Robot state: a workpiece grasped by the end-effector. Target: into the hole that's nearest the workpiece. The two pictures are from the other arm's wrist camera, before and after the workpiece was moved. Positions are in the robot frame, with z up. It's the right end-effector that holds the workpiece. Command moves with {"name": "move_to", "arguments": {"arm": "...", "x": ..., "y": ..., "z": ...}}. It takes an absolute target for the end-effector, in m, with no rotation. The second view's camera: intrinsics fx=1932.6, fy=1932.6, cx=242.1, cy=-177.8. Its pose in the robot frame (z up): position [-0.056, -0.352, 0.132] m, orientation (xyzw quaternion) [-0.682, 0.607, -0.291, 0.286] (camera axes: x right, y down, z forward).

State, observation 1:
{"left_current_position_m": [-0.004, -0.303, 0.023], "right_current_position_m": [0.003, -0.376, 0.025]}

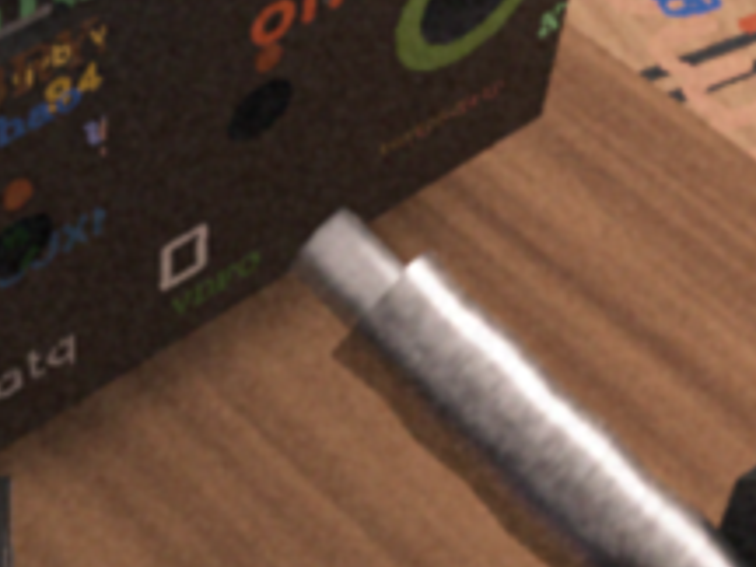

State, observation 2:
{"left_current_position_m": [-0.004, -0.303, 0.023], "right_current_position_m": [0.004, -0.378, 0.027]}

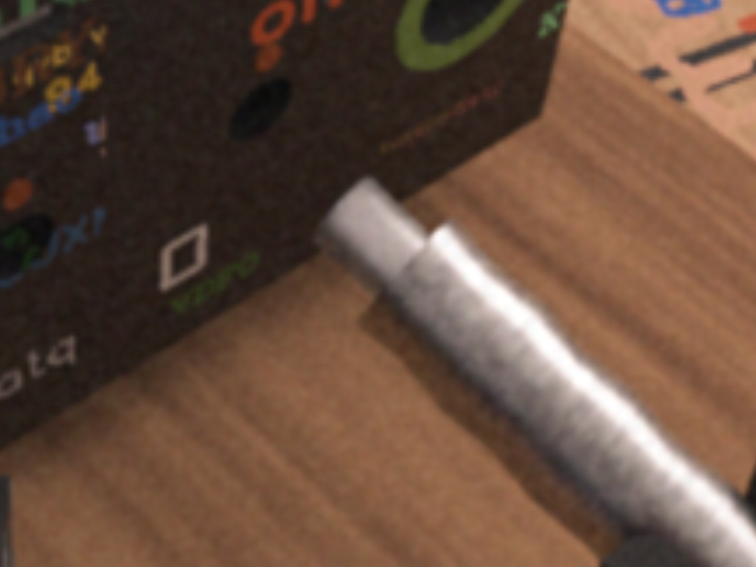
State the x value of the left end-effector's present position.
-0.004

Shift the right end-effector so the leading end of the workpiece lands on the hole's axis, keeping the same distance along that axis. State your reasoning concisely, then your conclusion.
Now at [0.004, -0.378, 0.027]
Move by [0.001, -0.002, -0.003]
x: 0.004 + 0.001 = 0.005
y: -0.378 - 0.002 = -0.380
z: 0.027 - 0.003 = 0.024
Answer: {"name": "move_to", "arguments": {"arm": "right", "x": 0.005, "y": -0.380, "z": 0.024}}
